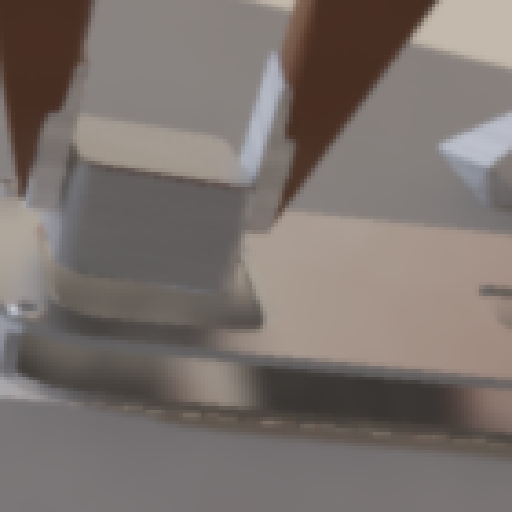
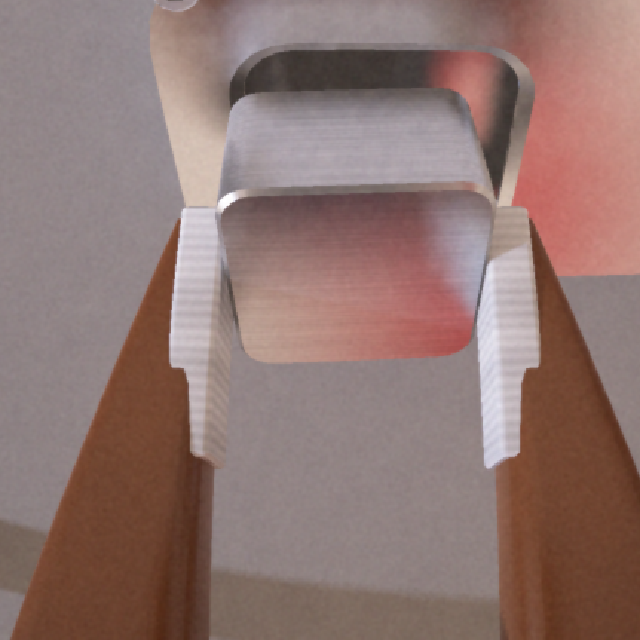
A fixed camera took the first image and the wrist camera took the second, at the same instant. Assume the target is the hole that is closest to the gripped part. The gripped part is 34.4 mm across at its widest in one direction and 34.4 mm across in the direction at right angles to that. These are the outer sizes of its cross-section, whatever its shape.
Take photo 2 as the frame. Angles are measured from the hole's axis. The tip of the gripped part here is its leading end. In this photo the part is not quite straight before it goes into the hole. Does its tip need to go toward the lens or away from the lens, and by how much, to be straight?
Toward the lens, 5.7°
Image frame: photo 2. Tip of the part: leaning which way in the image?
Left
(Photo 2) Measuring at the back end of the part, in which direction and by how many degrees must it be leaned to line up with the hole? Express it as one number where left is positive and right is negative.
+2.8°
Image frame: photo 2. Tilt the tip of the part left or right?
Right
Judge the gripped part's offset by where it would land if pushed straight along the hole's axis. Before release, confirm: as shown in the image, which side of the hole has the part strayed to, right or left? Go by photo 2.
Left
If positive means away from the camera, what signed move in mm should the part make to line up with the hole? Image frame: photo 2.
-0.9 mm
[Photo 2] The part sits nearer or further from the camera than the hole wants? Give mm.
Further, 0.9 mm.
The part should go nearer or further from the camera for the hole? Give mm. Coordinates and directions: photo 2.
Nearer, 0.9 mm.
